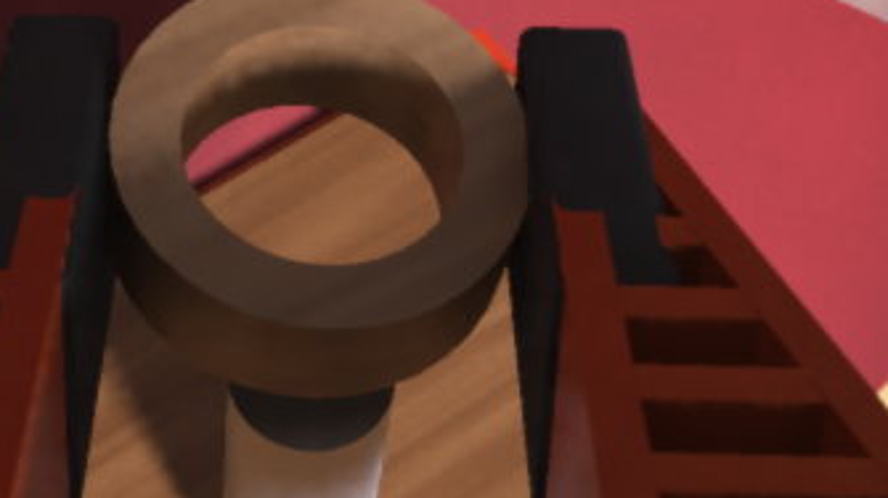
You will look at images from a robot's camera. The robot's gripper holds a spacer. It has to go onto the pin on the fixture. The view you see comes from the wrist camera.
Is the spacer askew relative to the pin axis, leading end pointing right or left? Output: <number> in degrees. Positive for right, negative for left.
-4

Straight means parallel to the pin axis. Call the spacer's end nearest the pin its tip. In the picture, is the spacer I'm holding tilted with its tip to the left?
Yes

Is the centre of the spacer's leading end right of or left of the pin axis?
Left

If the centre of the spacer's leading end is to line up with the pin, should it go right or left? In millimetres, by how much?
Right, 1.4 mm

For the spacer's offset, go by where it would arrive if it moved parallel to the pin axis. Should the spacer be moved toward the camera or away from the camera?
toward the camera

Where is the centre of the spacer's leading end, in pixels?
(307, 217)

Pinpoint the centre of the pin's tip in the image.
(311, 374)

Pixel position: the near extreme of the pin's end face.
(304, 451)

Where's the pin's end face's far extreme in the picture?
(318, 300)

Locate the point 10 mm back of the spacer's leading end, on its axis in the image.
(322, 141)

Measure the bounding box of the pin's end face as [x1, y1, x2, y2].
[227, 300, 395, 451]

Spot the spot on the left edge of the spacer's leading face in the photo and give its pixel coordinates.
(106, 192)

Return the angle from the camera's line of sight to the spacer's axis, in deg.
32°

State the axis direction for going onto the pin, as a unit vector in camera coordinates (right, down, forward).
[-0.05, 0.56, 0.82]

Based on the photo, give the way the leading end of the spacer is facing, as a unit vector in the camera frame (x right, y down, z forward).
[-0.11, 0.57, 0.81]

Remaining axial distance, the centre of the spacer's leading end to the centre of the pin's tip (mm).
2.8 mm

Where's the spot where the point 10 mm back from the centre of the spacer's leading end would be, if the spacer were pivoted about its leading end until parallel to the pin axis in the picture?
(313, 143)

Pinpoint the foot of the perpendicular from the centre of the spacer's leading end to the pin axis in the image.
(313, 355)

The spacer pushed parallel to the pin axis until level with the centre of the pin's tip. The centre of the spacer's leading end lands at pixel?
(305, 237)
